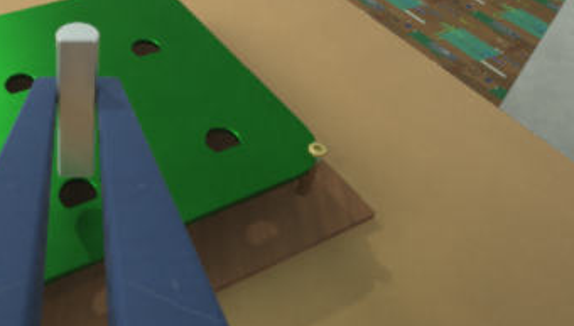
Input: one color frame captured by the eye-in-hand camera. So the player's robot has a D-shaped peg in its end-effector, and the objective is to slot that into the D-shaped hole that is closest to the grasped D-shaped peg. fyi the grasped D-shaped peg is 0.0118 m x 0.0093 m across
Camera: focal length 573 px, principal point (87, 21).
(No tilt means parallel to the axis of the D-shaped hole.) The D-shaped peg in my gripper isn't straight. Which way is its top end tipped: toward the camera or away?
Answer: Away from the camera.

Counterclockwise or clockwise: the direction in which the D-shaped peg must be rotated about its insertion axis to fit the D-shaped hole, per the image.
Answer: counterclockwise

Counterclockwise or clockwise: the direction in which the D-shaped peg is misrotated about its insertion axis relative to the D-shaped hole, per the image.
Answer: clockwise

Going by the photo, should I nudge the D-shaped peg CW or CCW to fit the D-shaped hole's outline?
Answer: Nudge it 23.9° CCW.
